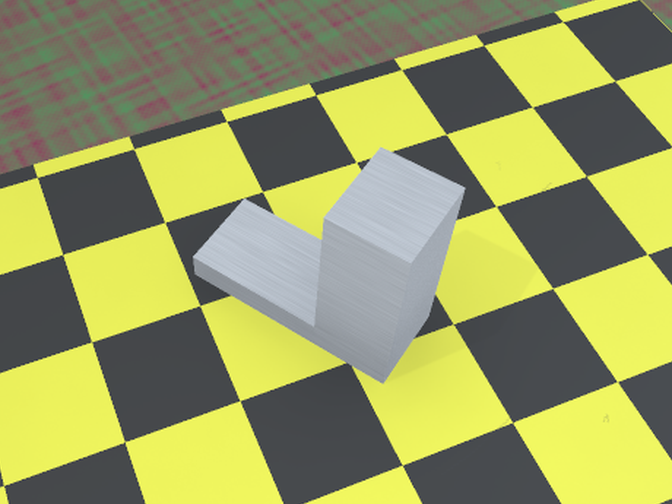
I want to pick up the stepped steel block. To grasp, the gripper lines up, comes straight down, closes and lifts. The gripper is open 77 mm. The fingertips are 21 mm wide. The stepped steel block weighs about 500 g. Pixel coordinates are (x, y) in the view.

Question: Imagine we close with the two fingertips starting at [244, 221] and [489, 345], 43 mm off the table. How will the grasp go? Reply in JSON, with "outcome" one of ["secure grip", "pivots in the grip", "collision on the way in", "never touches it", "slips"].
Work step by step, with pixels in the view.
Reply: Way in: clear.
The fingers overlap it by 23 mm from their tips.
Width at the pads: 25 mm
Once gripped, the pads press on it head-on.
Weight: about 500 g
Center of mass: [356, 271], 13 mm horizontally from the middle of where it's gripped
The pads can hold that.
Answer: {"outcome": "secure grip"}
